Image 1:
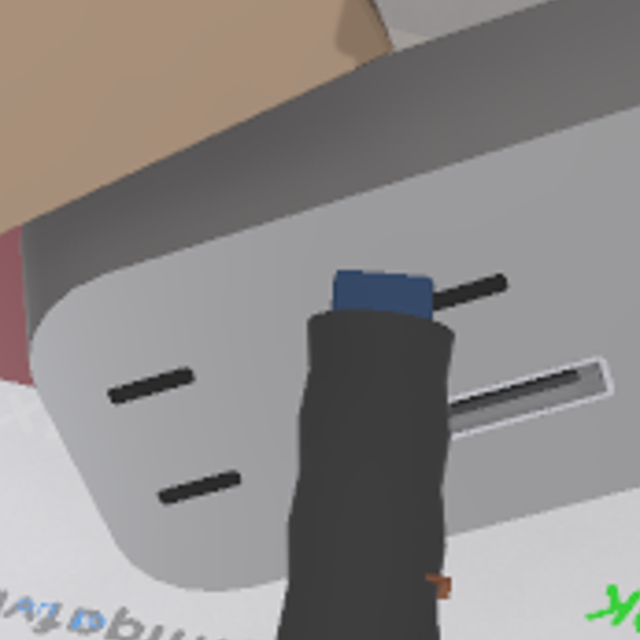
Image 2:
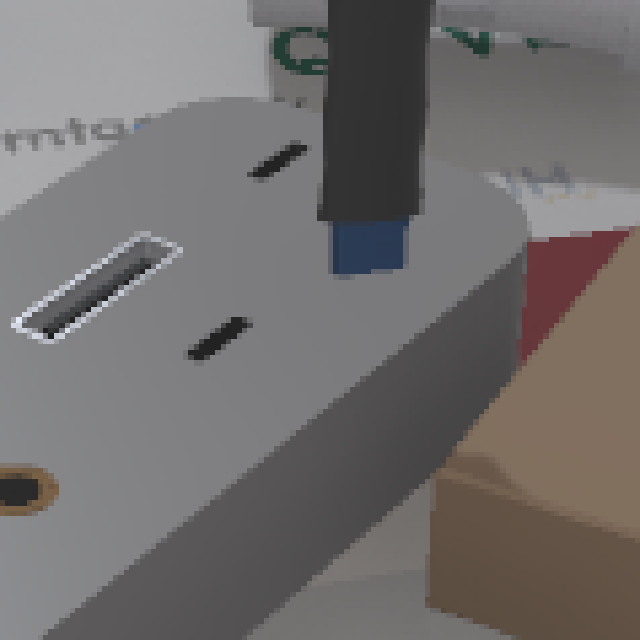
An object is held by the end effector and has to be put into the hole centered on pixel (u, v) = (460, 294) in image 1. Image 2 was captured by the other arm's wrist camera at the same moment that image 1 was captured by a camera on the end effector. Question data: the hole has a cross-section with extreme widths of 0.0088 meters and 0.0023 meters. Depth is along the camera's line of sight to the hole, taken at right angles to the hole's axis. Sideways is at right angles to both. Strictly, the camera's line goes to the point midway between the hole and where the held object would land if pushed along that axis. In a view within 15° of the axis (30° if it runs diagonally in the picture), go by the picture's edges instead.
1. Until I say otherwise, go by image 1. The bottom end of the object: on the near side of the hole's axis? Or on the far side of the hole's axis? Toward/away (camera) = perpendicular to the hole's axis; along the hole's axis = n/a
Near side
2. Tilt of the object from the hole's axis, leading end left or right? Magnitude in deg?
17° right
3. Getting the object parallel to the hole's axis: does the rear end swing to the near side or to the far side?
Near side
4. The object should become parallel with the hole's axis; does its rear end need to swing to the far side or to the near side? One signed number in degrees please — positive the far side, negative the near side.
-11
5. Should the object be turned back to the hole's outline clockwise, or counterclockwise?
counterclockwise
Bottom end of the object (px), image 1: [383, 278]
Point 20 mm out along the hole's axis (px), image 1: [515, 440]
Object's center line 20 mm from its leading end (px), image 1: [369, 476]
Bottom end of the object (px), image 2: [367, 270]
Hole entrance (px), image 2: [218, 339]
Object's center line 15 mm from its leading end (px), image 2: [375, 113]
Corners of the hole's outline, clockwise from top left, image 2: [181, 355], [236, 315], [254, 323], [200, 363]
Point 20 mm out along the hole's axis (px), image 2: [218, 163]
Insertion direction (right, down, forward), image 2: [-0.02, 0.77, 0.64]
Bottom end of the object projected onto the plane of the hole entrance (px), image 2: [364, 359]
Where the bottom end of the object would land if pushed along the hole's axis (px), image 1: [361, 209]
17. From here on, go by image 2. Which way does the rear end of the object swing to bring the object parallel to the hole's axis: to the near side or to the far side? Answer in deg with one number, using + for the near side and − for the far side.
21
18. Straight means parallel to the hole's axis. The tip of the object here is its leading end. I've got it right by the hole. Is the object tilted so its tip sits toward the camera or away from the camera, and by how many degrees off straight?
Tip toward the camera, 21°
